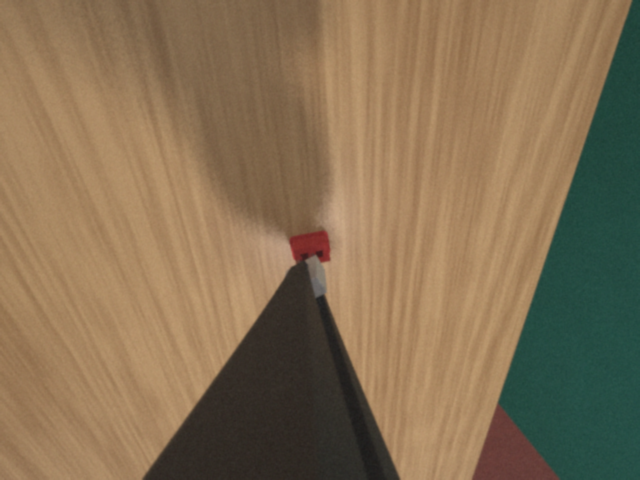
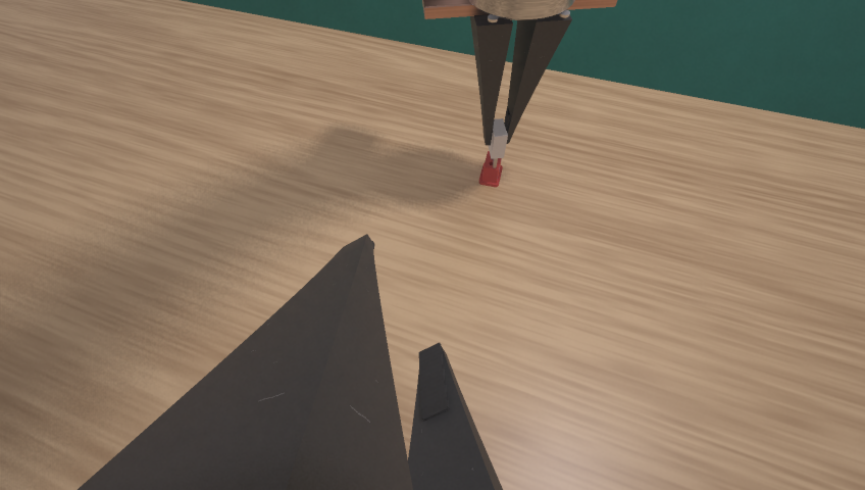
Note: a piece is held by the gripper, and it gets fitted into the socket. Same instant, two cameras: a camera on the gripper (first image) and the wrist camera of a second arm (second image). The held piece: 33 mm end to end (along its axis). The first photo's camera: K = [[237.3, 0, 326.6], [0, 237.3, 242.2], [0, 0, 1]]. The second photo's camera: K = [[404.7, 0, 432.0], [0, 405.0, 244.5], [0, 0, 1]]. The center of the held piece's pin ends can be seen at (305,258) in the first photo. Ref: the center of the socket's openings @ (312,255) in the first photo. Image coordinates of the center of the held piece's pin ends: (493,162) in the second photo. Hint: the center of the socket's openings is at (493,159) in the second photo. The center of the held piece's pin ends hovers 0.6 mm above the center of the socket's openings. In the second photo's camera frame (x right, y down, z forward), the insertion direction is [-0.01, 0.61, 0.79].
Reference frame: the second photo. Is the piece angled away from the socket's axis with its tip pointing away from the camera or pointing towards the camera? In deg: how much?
away, 5°
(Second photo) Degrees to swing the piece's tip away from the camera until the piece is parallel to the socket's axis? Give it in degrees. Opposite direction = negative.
-5
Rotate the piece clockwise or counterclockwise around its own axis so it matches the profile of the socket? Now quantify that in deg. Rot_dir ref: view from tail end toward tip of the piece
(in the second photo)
clockwise, 20°
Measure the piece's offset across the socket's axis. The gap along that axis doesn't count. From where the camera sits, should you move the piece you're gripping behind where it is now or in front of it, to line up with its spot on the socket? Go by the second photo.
Behind
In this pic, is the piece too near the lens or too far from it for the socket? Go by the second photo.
Too near
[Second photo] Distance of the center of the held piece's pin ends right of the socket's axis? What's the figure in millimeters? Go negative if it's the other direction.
0
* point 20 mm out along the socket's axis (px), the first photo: (315,273)
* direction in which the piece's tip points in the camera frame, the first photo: [-0.06, -0.38, 0.92]
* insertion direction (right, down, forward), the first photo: [-0.14, -0.37, 0.92]
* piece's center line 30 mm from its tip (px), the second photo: (498,130)
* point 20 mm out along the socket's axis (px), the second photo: (496,137)
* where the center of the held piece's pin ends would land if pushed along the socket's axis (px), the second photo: (493,163)
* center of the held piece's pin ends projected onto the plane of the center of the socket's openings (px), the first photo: (305,258)
